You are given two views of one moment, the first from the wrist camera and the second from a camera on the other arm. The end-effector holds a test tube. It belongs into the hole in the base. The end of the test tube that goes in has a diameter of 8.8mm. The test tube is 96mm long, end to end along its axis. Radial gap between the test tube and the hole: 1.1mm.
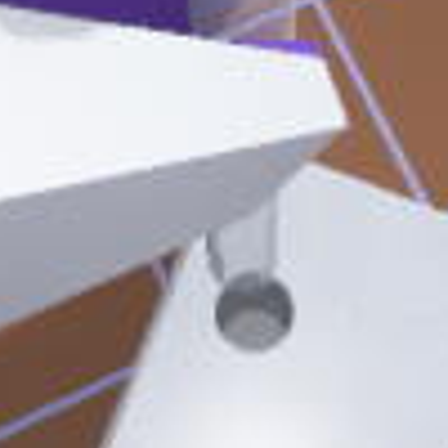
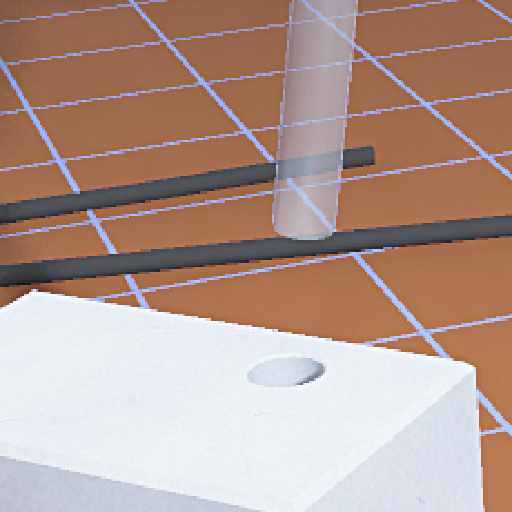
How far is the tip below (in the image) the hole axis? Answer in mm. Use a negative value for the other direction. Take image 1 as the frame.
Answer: -3.9
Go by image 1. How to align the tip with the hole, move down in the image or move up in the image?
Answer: Down
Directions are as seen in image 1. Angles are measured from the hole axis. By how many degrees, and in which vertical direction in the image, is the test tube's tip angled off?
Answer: 10° down
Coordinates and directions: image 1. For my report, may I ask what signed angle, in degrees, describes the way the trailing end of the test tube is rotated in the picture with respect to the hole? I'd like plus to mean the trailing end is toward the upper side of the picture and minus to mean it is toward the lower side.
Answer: +10°
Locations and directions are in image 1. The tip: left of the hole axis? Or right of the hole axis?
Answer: Left
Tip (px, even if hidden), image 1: (242,261)
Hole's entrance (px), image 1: (253,312)
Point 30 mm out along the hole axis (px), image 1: (252,281)
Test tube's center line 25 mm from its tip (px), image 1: (242,188)
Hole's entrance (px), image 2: (285,370)
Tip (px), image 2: (303,229)
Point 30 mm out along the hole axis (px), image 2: (268,168)
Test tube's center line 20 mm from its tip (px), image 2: (316,92)
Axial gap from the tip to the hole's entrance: 20.6 mm
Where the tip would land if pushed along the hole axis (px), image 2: (314,366)
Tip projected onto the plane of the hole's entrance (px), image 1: (244,284)
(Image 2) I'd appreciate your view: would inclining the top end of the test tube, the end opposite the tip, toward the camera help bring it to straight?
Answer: No
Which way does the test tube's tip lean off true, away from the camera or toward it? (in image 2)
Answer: Away
